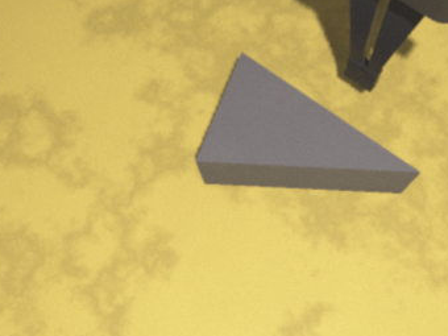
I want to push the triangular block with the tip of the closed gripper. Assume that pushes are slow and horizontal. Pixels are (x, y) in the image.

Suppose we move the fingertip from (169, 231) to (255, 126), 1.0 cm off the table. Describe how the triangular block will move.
It slides, and turns clockwise by about 30° (seen from above).
